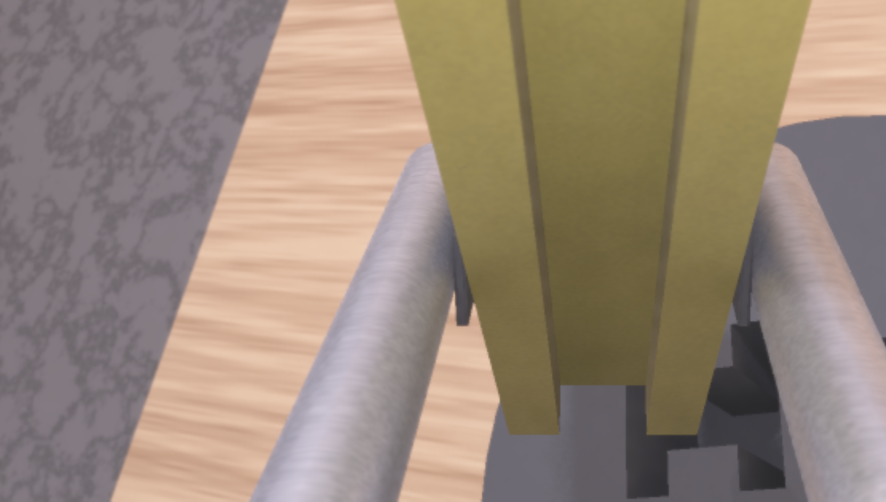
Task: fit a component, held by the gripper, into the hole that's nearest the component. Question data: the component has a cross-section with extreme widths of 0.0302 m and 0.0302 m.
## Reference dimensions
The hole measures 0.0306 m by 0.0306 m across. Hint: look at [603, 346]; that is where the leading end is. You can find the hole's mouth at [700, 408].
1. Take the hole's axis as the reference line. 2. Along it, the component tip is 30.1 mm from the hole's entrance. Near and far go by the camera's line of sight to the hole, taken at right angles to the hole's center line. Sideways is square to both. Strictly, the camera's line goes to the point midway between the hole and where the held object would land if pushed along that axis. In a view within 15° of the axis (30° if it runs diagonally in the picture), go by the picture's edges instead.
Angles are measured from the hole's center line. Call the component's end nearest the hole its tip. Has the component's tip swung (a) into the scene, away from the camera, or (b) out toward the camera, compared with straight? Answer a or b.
a
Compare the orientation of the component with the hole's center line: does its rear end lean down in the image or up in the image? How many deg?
Up, 17°
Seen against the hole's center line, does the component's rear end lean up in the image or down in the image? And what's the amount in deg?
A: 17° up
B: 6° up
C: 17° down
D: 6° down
A
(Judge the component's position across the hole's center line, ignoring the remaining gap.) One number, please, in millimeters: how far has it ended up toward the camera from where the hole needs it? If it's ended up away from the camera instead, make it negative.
-7.7 mm
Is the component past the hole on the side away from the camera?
Yes
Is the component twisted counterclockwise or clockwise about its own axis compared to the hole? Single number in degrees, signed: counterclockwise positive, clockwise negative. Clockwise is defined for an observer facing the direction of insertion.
1
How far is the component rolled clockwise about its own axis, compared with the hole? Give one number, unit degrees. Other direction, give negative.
-1
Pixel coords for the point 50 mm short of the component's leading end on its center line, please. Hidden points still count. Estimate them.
[603, 208]
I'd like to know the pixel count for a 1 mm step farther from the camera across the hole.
5.0
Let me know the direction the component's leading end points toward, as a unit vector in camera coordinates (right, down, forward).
[0.00, 0.54, 0.84]
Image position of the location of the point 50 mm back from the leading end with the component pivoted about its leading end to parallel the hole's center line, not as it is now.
[442, 248]
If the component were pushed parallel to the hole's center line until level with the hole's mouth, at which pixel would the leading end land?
[669, 386]
